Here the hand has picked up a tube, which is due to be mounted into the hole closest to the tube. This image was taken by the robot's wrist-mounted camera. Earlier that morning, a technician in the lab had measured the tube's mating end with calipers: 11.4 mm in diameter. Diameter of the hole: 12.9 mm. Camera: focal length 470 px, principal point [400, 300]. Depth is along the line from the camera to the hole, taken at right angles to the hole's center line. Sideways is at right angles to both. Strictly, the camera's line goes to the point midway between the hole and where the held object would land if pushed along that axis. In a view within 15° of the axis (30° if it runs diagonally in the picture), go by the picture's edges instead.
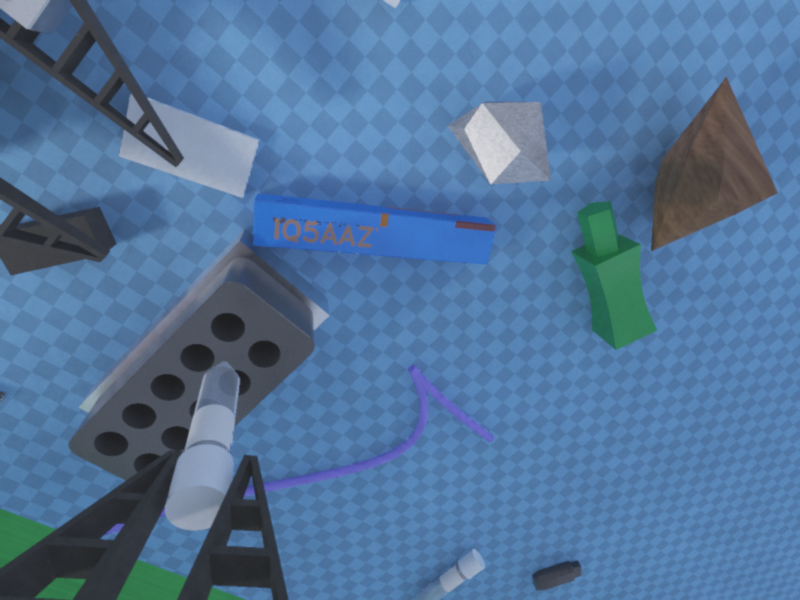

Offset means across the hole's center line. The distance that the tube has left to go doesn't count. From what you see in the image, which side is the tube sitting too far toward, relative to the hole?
The right
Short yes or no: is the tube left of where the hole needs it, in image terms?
No
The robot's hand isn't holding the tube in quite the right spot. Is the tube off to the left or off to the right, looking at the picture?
It's off to the right.
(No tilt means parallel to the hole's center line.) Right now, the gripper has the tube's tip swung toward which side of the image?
Left
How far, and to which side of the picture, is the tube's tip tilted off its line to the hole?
3° to the left
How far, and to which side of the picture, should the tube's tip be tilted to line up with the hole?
3° to the right
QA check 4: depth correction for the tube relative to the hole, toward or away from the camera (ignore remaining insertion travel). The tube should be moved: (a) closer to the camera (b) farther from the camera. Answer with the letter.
a
